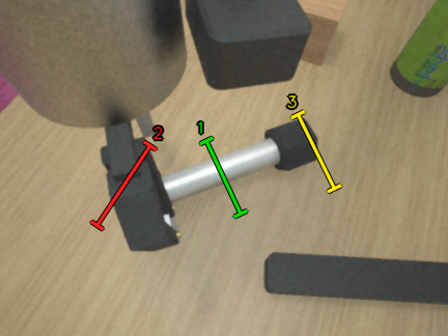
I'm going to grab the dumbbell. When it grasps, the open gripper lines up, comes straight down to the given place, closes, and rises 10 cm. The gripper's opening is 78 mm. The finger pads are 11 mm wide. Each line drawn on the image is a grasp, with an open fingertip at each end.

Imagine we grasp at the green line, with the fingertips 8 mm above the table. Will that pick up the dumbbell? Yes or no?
Yes
